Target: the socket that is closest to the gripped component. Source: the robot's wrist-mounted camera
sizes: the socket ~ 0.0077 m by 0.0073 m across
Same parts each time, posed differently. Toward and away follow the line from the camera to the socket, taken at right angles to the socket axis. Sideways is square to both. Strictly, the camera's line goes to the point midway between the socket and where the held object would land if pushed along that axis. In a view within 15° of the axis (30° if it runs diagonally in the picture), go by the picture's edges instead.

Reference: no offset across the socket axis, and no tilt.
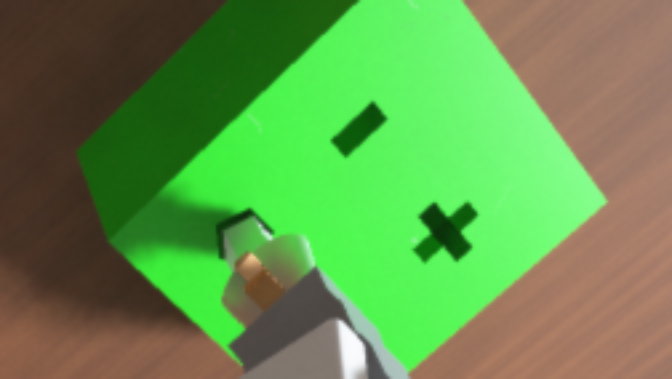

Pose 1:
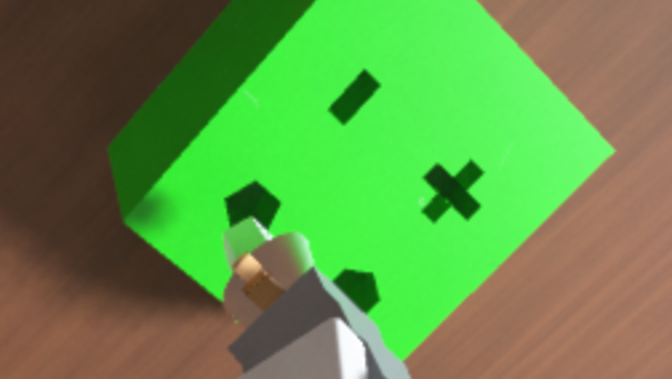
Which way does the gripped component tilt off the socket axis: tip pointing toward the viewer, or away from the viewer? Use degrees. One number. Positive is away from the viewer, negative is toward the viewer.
-4
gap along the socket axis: 10 mm

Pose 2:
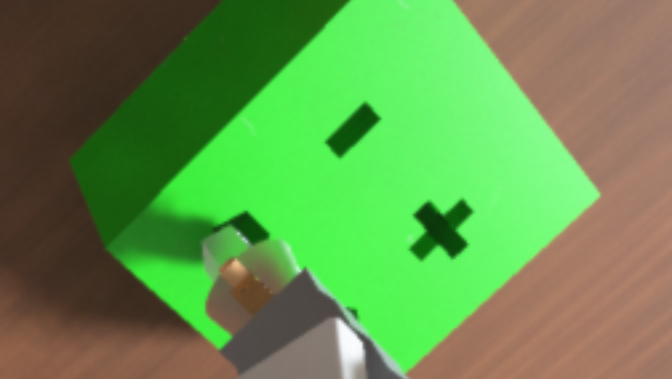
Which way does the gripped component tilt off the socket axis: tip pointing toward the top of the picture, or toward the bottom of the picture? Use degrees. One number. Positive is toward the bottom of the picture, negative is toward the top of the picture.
1
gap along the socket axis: 2 mm

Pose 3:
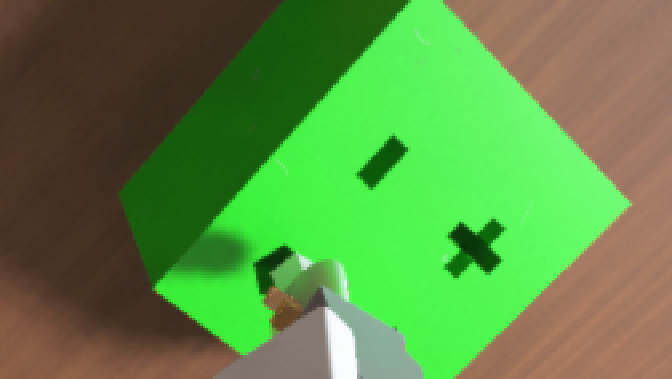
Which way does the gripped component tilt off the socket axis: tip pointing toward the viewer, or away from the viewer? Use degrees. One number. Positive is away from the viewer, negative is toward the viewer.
9
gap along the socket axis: 6 mm

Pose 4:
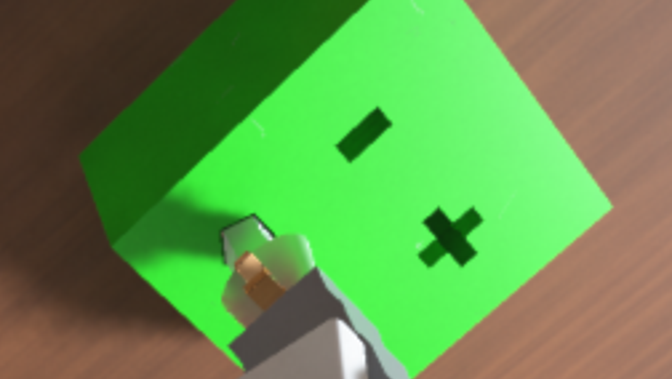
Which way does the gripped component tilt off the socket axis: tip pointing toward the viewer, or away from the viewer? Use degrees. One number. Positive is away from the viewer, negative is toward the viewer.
0
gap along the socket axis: 0 mm

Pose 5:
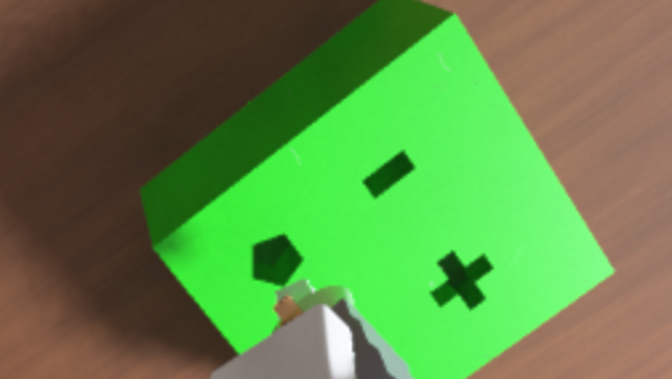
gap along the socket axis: 14 mm

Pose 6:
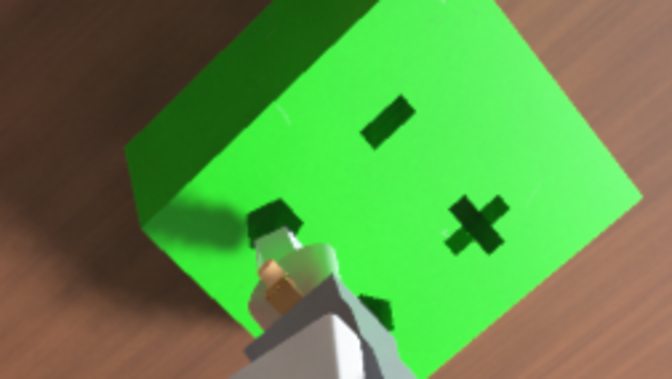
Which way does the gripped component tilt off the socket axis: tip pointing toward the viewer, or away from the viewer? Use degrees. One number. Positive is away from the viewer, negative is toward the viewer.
0
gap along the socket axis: 5 mm
